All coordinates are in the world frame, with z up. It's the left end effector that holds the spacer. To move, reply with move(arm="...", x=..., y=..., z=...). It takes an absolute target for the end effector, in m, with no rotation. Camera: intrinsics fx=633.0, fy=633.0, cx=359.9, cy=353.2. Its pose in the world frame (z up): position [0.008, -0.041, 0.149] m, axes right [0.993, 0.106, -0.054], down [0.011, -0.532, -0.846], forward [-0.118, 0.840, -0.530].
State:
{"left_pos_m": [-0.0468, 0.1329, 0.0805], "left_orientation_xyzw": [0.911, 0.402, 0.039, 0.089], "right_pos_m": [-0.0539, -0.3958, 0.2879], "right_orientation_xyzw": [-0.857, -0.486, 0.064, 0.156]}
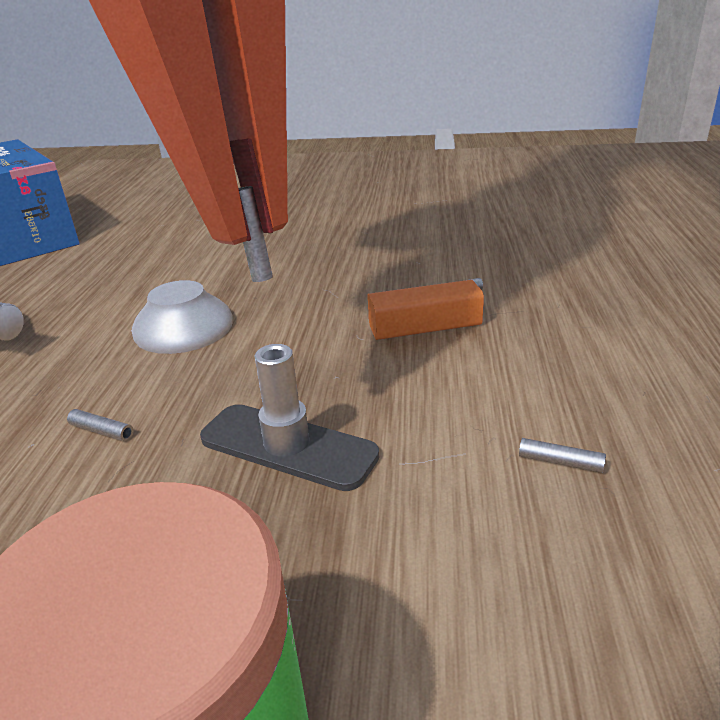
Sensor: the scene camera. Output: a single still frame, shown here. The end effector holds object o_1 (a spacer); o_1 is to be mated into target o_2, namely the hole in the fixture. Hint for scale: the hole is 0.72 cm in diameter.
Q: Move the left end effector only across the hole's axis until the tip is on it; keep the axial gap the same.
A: move(arm="left", x=-0.0468, y=0.1328, z=0.0805)
